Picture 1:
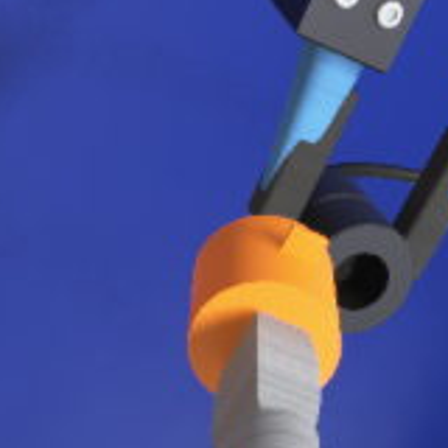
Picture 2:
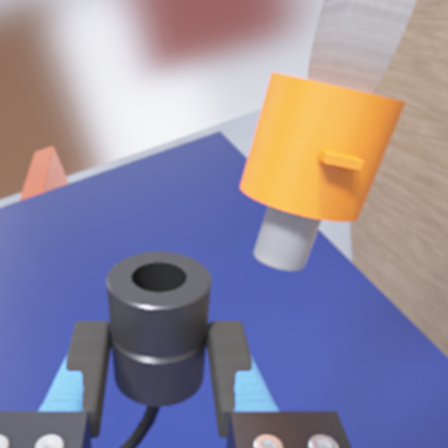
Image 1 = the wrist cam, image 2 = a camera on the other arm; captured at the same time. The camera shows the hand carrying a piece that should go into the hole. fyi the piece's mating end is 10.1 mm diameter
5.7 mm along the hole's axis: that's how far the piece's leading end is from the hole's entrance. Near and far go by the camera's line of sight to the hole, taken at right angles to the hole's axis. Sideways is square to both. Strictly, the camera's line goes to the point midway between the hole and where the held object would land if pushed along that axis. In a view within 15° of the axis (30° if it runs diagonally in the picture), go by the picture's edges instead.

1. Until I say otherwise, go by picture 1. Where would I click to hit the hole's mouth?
[359, 282]
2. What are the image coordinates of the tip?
[262, 242]
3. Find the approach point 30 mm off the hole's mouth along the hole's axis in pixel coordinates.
[419, 367]
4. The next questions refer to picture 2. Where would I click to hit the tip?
[278, 260]
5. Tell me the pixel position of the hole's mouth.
[158, 276]
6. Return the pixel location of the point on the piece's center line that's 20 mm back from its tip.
[314, 155]
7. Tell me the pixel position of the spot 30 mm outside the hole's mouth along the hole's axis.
[158, 125]
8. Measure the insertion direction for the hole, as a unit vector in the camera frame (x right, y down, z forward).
[0.00, 0.78, 0.63]
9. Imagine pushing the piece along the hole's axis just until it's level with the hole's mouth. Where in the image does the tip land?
[274, 285]
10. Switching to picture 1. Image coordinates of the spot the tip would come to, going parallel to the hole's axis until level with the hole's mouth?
[254, 228]
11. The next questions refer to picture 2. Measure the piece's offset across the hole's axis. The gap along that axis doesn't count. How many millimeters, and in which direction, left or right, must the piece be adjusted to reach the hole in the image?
23.5 mm, left
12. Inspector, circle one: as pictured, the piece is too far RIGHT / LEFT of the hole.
Right
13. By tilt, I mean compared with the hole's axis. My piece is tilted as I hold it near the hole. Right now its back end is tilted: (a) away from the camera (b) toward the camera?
a
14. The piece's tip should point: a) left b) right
b
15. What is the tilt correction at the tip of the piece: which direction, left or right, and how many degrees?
Right, 10°
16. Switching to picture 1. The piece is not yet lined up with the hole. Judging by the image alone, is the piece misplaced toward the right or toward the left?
Toward the left
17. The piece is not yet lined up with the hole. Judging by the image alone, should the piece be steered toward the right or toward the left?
Toward the right
